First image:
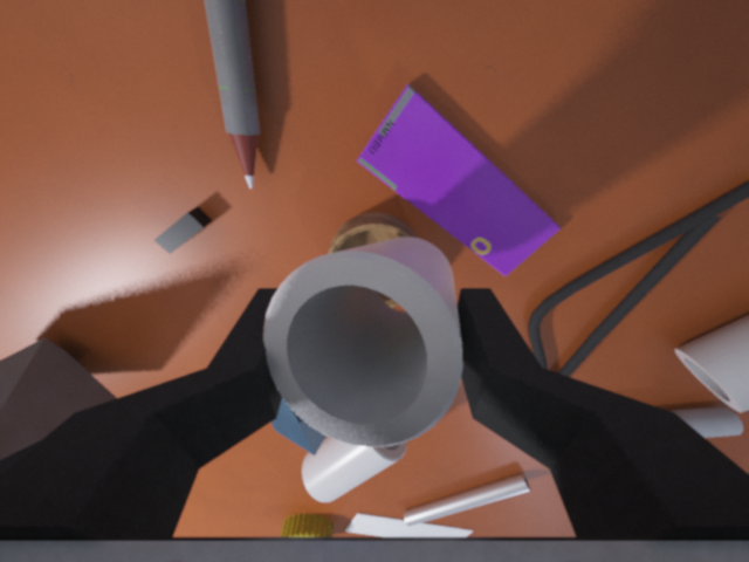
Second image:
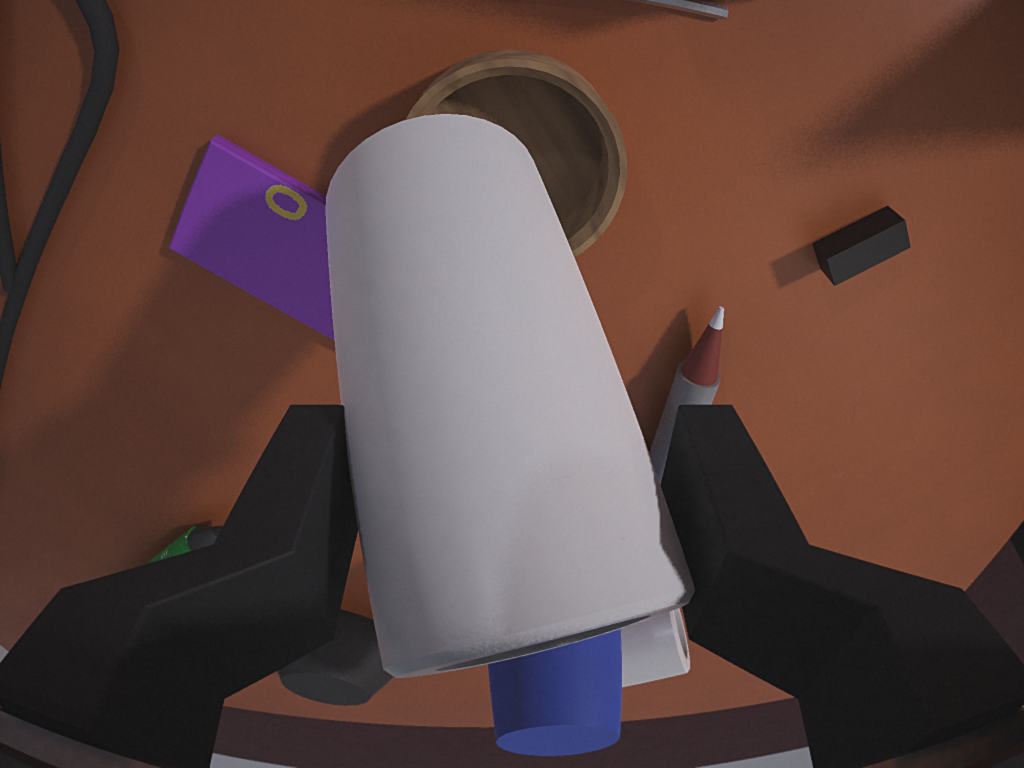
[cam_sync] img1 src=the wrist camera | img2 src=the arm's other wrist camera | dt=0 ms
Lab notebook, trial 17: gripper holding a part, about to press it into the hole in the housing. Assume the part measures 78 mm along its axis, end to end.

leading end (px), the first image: (406, 282)
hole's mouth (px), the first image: (374, 270)
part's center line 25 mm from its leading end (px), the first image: (397, 295)
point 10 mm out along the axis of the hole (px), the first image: (374, 282)
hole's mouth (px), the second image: (510, 173)
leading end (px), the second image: (433, 203)
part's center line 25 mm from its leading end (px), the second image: (458, 307)
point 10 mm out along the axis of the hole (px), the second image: (510, 191)
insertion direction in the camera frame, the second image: [0.00, -0.65, 0.76]
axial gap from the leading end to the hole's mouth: 12.3 mm
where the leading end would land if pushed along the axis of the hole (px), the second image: (440, 180)
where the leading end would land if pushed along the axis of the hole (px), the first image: (404, 268)

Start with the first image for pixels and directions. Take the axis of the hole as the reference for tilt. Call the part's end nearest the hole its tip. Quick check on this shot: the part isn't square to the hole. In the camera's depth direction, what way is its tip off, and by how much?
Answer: Away from the camera, 22.8°

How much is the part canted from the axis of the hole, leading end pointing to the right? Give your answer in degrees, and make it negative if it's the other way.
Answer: 11.5

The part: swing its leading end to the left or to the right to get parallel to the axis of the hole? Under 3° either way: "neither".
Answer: left

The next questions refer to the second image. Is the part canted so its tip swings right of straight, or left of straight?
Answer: Left

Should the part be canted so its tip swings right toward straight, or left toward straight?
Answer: Right
